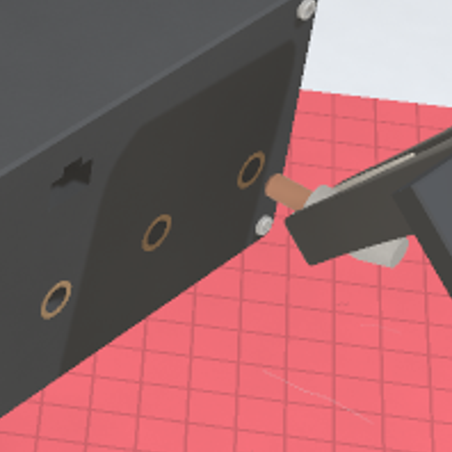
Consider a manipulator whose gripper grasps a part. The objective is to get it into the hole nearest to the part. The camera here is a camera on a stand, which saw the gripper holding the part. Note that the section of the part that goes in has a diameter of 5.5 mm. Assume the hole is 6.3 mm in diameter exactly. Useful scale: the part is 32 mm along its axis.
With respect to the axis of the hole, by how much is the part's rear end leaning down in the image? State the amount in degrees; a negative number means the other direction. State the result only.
-3
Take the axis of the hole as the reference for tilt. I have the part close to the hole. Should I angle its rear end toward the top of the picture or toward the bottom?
Bottom
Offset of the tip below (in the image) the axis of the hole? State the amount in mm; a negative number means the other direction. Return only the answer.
0
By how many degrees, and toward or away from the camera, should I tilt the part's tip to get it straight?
4 degrees, away from the camera.
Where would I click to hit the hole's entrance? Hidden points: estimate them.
[251, 170]
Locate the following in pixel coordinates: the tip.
[270, 182]
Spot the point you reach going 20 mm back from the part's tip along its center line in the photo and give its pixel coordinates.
[349, 226]
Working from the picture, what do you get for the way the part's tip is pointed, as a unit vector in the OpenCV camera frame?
[-0.74, -0.46, 0.49]
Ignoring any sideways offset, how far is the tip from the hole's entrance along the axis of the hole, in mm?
5 mm
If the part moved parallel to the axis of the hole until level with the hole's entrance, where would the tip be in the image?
[250, 171]
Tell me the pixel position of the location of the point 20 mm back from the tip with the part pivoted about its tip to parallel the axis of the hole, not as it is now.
[345, 228]
